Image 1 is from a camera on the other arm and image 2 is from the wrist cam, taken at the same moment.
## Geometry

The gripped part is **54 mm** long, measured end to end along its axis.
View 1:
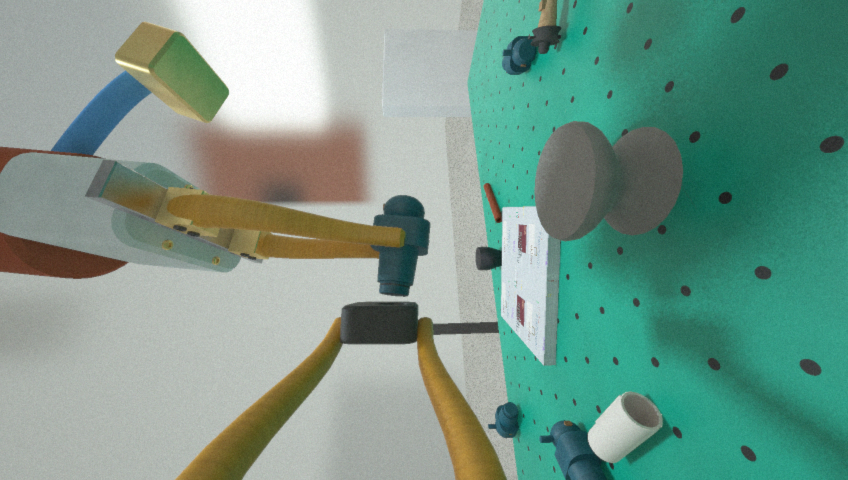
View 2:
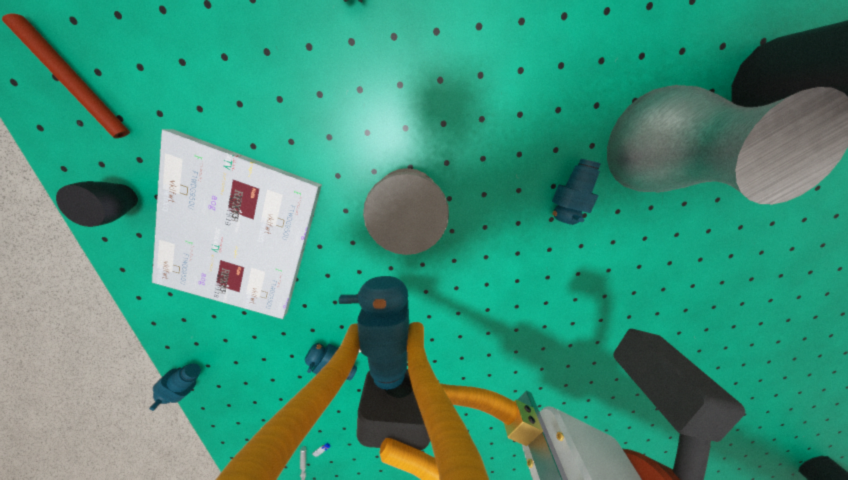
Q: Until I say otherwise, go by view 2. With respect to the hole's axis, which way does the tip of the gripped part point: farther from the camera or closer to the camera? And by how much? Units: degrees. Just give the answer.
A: Closer, 6°

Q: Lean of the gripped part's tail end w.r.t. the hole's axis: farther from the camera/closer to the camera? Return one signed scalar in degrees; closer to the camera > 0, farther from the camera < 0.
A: -6

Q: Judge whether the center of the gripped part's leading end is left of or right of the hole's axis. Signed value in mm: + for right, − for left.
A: -5.4

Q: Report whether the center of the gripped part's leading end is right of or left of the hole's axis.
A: Left

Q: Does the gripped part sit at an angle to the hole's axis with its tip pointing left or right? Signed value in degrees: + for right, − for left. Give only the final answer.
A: 8
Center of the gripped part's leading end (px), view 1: [393, 294]
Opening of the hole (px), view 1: [393, 303]
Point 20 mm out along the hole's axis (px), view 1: [393, 264]
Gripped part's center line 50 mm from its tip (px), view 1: [404, 207]
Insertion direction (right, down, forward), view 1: [0.00, 0.99, -0.16]
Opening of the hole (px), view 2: [398, 384]
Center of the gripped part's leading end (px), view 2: [389, 378]
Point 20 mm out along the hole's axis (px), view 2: [402, 354]
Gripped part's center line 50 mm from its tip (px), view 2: [383, 290]
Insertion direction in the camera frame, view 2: [-0.12, 0.93, 0.34]
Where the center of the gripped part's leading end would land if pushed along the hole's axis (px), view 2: [388, 384]
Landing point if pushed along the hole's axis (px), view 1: [393, 302]
